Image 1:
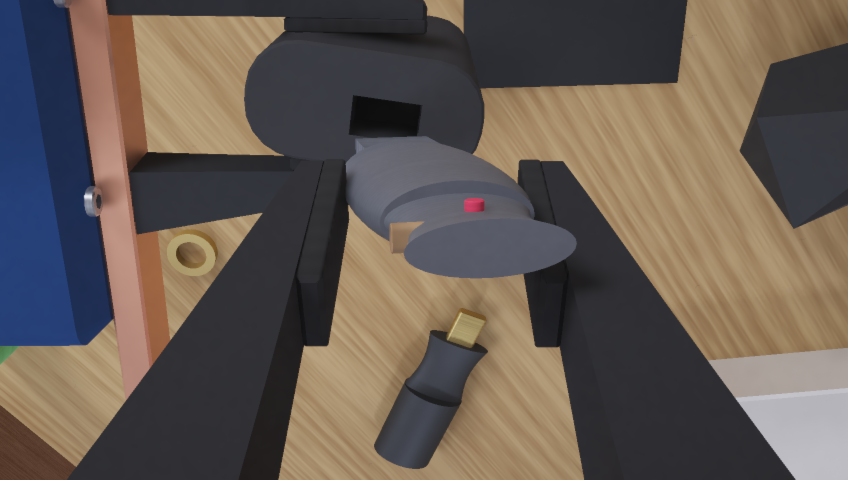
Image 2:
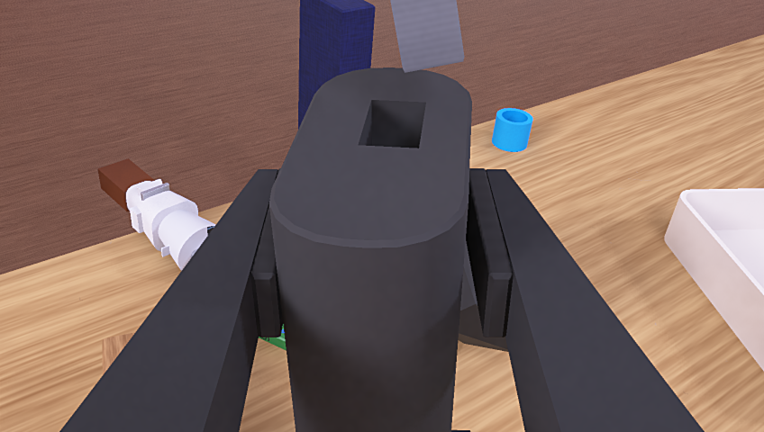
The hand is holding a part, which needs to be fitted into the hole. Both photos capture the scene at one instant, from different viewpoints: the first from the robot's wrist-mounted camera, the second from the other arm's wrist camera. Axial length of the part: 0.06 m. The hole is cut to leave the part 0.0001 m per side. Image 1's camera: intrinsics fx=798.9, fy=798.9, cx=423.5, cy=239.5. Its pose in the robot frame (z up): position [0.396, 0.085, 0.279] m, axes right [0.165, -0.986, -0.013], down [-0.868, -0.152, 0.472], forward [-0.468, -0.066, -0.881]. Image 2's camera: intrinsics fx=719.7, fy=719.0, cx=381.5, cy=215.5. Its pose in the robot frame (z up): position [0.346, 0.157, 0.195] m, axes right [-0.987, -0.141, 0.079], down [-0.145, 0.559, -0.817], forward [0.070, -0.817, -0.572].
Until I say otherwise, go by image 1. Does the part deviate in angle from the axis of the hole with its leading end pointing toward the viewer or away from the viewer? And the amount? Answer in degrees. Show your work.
Leading end at (391, 157)
50 mm back along its center line: (463, 223)
If it were straight, that would be at (366, 315)
The difference has a component of 100.1 px toward the viewer
At about 9.67 px/mm, that's 100.1 / 9.67 = 10.4 mm
Its tail end leans asin(10.4 / 50) = 12° that way, so its leading end points away from the viewer
So: away, 12 degrees
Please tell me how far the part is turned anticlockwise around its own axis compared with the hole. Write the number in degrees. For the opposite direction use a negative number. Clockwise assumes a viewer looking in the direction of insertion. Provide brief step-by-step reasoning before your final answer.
Across its leading end, its midline runs from (390, 137) to (391, 176)
Matched to the hole, that would run from (393, 138) to (388, 176)
So it's rolled about 8° anticlockwise
So: 8
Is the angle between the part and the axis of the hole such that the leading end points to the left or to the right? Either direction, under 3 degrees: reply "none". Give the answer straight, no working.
left
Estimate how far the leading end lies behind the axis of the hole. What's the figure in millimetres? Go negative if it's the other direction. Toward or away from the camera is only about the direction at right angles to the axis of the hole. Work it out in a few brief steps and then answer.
Image 1: leading end at (391, 157), hole at (385, 120)
Image 2: leading end at (430, 56), hole at (393, 122)
Let g be the gap along the axis, d the offset away from image 1's camera, and s the offset to the right in image 1
s ≈ 1.9 mm
In image 1 it looks 5.3 mm out along the axis: 0.26 g + 0.97 d - 0.03 s = 5.3
In image 2 it looks 7.0 mm out along the axis: 0.89 g - 0.07 d + 0.46 s = 7.0
Solving: g = 7.2 mm, d = 3.6 mm
So: 3.6
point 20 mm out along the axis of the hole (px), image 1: (377, 157)
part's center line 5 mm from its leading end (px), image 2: (422, 9)
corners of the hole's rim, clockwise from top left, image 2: (371, 99), (426, 102), (419, 148), (357, 145)
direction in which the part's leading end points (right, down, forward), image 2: [0.19, 0.89, 0.41]
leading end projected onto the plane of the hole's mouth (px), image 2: (428, 117)
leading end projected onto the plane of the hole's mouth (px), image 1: (393, 144)
